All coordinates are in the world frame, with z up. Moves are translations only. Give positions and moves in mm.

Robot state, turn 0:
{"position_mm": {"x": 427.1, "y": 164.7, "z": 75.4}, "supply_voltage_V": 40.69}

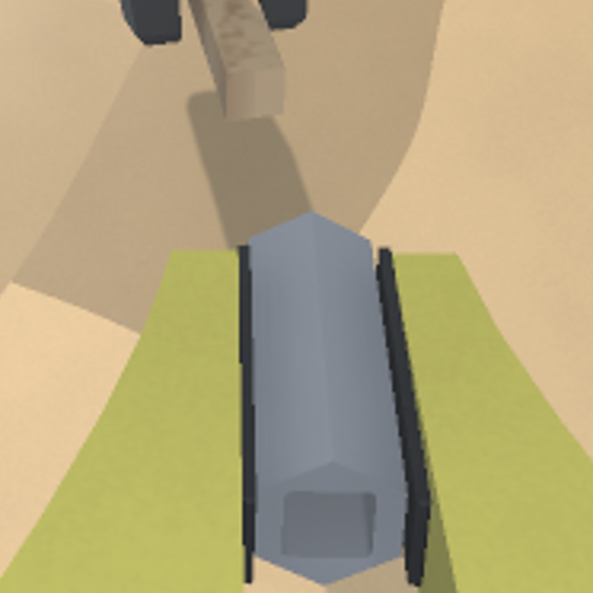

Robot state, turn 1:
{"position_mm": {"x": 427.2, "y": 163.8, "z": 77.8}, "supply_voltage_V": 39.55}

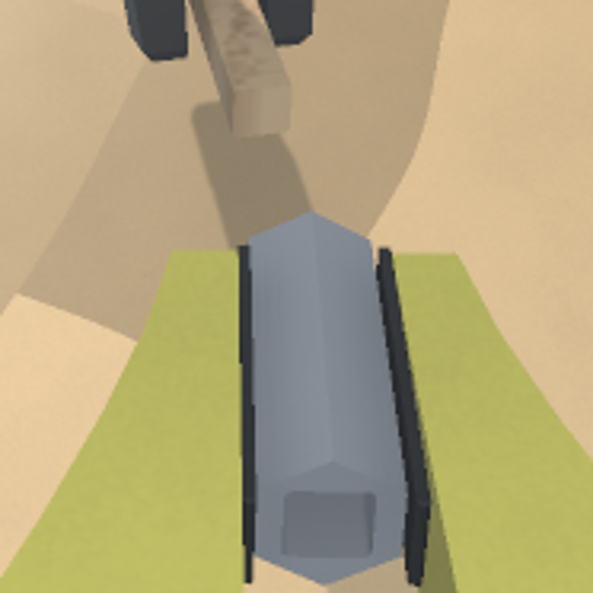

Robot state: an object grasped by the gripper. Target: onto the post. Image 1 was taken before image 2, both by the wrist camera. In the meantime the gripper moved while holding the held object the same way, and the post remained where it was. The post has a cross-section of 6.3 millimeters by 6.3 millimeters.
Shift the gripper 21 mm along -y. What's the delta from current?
{"x": 0.0, "y": -21.0, "z": 0.0}

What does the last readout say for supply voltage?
39.55 V

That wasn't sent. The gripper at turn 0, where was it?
{"x": 427.1, "y": 164.7, "z": 75.4}
